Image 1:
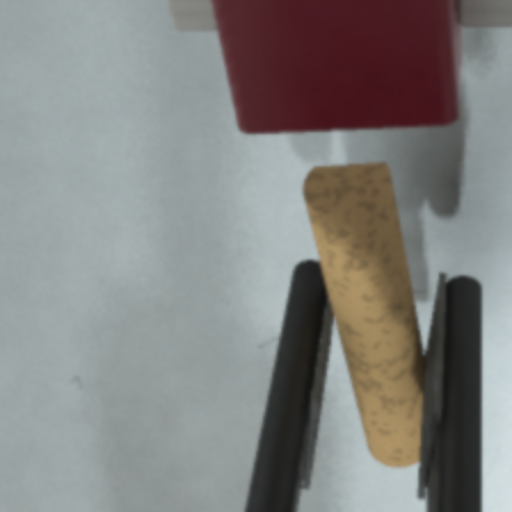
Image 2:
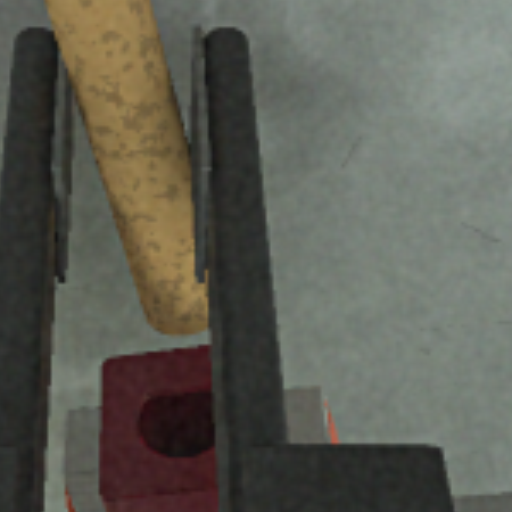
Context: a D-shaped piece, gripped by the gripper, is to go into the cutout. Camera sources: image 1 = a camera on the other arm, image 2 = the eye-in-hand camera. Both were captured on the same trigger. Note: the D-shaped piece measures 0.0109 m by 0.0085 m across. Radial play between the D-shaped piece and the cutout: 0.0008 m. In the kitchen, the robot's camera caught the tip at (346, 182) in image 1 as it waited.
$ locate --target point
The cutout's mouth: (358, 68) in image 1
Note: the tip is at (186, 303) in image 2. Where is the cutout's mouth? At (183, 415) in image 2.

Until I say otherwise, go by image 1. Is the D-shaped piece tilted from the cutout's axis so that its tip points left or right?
left
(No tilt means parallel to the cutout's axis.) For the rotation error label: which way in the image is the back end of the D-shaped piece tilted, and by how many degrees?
Right, 2.6°
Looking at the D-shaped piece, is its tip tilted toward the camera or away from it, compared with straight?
toward
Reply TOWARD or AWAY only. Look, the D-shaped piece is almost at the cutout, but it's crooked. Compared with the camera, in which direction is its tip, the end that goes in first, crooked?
TOWARD
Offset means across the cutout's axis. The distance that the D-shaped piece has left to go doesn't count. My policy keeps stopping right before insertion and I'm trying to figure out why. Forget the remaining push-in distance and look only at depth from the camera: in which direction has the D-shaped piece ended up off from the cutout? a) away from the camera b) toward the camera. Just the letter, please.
a
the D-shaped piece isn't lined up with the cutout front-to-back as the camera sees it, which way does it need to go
forward, toward the camera
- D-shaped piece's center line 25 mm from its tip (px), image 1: (375, 312)
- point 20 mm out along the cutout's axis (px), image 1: (376, 204)
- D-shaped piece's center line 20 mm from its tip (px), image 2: (151, 184)
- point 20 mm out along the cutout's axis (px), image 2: (155, 320)
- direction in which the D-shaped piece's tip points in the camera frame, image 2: [0.23, 0.79, 0.57]
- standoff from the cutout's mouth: 19 mm
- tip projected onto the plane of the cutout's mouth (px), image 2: (210, 393)
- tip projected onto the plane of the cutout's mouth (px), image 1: (327, 54)
